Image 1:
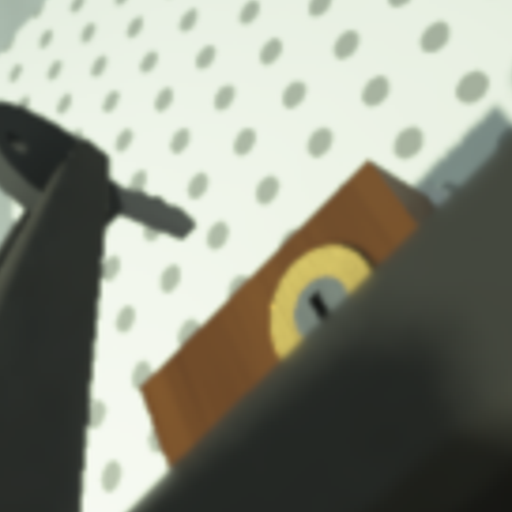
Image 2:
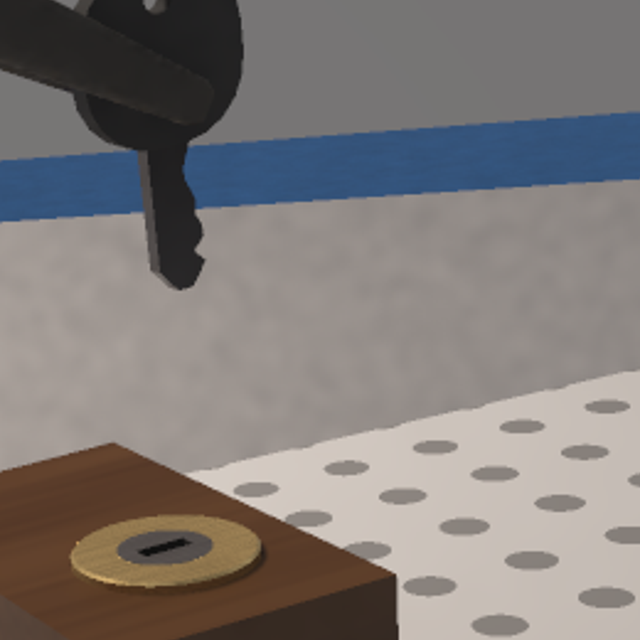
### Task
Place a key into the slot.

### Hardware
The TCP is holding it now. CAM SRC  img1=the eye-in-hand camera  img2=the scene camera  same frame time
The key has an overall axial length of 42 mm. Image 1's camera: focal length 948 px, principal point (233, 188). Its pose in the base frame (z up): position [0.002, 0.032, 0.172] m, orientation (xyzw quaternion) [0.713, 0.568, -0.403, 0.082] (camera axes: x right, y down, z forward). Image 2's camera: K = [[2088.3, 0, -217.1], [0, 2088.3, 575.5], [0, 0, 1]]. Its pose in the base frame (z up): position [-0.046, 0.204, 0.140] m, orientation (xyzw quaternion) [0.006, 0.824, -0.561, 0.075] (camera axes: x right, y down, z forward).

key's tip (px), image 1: (191, 226)
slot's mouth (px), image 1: (320, 308)
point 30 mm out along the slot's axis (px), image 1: (213, 263)
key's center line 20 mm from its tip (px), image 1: (102, 189)
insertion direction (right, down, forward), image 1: [0.67, 0.34, 0.66]
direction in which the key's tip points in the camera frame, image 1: [0.65, 0.31, 0.70]
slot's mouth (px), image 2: (164, 547)
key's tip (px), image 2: (181, 287)
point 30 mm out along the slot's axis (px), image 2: (150, 336)
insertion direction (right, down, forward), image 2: [0.13, 0.92, 0.36]
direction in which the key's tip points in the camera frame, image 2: [0.17, 0.91, 0.38]
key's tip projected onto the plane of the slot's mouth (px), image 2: (197, 547)
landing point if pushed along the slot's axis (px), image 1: (323, 286)

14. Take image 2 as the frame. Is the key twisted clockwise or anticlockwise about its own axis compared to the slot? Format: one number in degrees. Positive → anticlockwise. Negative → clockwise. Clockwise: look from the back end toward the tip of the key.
1

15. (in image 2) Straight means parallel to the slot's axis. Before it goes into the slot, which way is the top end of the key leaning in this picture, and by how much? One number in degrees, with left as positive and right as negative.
2°

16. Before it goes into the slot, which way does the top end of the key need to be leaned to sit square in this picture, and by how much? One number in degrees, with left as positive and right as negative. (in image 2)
-2°

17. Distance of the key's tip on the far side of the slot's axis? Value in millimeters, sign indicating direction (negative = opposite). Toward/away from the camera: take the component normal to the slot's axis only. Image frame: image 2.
-0.6

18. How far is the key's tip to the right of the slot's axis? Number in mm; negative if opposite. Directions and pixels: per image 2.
4.4

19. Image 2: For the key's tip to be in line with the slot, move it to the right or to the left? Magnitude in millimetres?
4.4 mm left

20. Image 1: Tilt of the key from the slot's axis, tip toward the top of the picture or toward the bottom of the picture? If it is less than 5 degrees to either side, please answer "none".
none

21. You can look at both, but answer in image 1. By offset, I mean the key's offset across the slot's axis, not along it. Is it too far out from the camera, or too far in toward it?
Too far out from the camera, 1.7 mm.
